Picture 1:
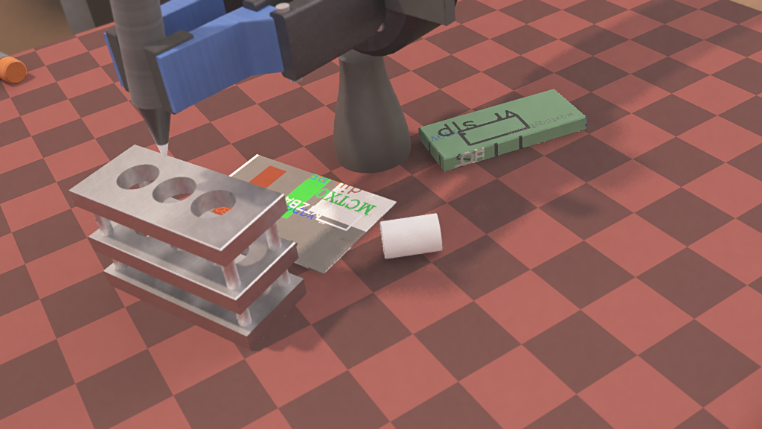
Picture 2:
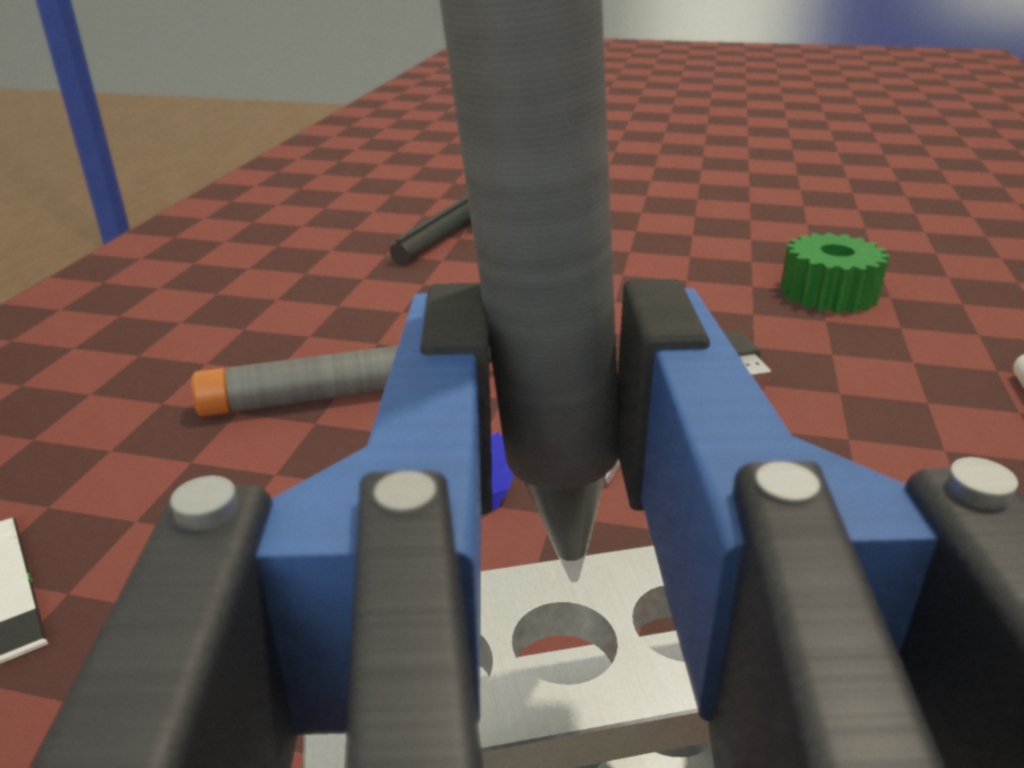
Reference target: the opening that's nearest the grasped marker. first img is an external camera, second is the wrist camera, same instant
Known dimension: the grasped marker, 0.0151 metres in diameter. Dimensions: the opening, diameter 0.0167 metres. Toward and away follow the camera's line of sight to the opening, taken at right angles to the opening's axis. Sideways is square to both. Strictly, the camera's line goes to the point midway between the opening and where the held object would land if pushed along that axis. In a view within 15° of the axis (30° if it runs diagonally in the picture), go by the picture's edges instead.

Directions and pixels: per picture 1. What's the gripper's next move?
Tilt the grasped marker's tail end 5.9° left and 3.5° to the far side, pivoting on its bottom. Shift the grasped marker 1.3 mm to the near side. Then push it straight in.
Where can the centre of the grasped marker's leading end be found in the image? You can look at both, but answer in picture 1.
(164,156)
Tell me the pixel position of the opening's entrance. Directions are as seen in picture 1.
(174,189)
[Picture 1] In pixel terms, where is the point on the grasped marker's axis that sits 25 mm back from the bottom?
(153,96)
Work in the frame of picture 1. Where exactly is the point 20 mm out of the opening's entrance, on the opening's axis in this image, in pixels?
(159,145)
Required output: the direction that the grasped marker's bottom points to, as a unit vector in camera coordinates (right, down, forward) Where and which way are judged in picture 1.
[-0.01, 0.77, 0.63]
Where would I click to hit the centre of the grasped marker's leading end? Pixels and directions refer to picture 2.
(574,578)
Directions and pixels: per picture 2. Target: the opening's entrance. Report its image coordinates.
(564,641)
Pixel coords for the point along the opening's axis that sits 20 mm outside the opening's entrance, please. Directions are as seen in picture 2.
(567,545)
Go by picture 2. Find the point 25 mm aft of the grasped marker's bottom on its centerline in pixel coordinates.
(562,448)
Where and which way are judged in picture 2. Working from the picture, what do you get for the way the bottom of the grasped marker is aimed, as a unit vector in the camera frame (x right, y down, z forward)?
[0.11, 0.81, 0.57]
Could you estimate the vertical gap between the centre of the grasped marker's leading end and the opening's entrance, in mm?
14.4 mm
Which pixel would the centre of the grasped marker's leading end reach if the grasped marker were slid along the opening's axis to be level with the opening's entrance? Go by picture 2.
(571,646)
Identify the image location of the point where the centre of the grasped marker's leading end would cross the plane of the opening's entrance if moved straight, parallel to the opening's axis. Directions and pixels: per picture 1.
(175,187)
